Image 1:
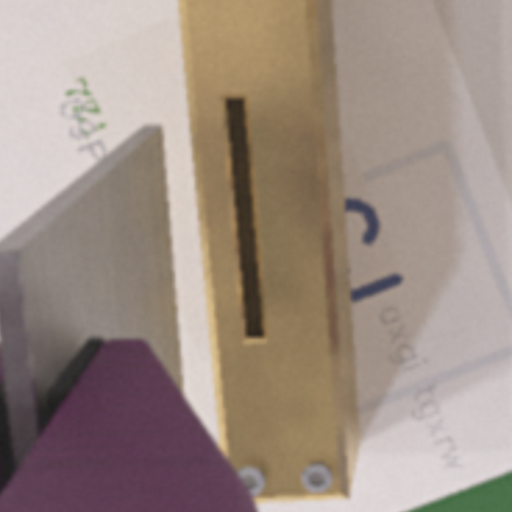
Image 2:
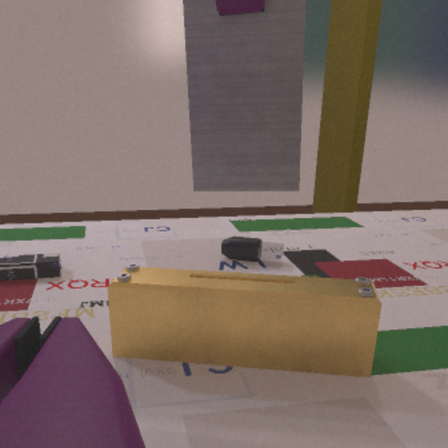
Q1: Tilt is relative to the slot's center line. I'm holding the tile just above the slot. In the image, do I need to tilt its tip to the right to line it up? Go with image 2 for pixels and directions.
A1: No
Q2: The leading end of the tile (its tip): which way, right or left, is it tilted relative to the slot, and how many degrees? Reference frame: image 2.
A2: Right, 3°
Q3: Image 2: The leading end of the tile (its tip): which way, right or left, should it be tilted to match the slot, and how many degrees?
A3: Left, 3°
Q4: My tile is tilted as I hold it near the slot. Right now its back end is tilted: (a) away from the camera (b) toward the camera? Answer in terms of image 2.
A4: b
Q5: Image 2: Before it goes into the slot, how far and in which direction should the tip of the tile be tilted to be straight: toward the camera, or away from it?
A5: 3° toward the camera
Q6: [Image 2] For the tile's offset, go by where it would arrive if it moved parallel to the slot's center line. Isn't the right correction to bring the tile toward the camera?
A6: Yes
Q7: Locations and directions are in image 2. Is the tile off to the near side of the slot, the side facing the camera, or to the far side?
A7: far
